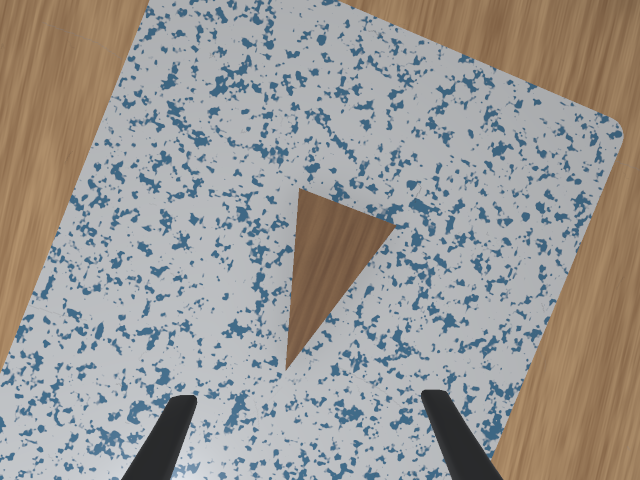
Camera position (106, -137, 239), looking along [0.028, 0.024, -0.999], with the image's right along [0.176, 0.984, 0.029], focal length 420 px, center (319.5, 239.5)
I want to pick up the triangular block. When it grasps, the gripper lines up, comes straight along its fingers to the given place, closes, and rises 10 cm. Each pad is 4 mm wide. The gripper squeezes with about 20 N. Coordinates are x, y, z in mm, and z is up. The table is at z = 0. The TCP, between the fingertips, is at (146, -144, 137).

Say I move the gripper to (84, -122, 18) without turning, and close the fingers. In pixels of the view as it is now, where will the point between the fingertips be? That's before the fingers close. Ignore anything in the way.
(327, 184)

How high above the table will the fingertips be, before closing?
18 mm

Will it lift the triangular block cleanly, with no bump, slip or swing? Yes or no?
No

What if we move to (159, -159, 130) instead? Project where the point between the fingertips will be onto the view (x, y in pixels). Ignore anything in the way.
(262, 445)

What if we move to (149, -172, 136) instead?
(198, 428)
